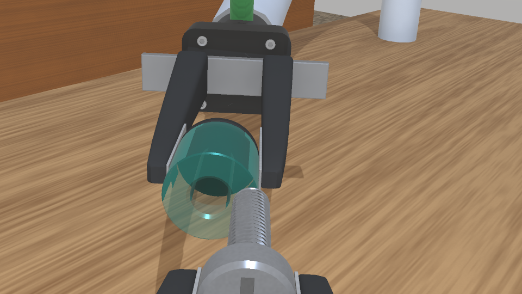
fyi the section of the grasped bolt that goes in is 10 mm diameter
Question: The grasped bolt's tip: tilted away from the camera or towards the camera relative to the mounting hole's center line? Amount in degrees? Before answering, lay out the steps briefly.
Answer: Tip at (251, 203)
30 mm back along its center line: (248, 268)
If it were straight, that would be at (248, 268)
The difference has a component of 0.0 px away from the camera
At about 4.1 px/mm, that's 0.0 / 4.1 = 0.0 mm
Its back end leans asin(0.0 / 30) = 0° that way
Answer: 0°
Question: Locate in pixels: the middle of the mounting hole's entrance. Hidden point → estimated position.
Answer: (209, 197)
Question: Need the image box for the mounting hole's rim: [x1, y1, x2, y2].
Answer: [189, 179, 230, 216]
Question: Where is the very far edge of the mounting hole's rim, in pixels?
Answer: (207, 215)
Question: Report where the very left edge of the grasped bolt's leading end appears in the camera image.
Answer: (232, 201)
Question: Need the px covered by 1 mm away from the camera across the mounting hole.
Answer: 3.4
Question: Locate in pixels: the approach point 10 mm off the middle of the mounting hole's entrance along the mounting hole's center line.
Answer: (206, 215)
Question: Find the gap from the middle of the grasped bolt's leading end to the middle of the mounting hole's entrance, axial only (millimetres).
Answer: 2.9 mm
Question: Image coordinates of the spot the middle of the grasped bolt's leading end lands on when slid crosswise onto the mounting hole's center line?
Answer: (208, 202)
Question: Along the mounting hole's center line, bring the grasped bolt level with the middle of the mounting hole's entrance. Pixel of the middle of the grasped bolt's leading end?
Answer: (251, 198)
